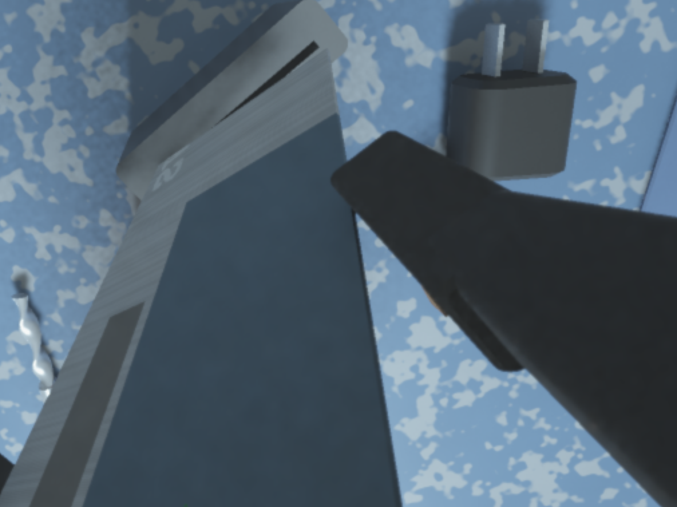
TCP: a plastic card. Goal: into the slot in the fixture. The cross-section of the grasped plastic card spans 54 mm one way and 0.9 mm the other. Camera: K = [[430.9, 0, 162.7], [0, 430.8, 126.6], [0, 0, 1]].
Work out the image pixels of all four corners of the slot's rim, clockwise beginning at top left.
(157, 174), (313, 40), (319, 47), (163, 180)
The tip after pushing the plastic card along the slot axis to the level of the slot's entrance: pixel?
(228, 107)
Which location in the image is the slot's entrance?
(234, 113)
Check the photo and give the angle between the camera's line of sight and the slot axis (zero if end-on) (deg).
14.4°
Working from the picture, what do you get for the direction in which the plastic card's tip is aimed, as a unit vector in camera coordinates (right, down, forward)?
[0.26, -0.49, 0.83]
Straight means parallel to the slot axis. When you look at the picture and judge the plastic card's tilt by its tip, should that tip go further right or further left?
The tip should go further left.
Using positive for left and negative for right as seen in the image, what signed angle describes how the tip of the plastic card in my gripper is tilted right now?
-13.2°
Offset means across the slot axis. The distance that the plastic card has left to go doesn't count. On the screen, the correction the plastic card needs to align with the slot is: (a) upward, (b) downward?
(b) downward
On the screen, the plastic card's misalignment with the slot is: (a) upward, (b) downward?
(a) upward
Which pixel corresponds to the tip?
(233, 115)
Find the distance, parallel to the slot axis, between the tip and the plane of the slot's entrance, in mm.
Can't tell exactly when looking along the axis: about 6 to 19 mm. A side view would settle it.
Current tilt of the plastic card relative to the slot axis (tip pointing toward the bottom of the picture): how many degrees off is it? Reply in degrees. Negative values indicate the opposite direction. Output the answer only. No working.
-15.9
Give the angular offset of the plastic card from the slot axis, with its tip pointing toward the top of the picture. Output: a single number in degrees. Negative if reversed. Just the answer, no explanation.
15.9
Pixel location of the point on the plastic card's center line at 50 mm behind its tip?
(191, 267)
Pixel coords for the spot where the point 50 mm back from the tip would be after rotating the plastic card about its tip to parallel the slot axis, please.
(276, 194)
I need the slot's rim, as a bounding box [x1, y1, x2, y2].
[157, 40, 319, 180]
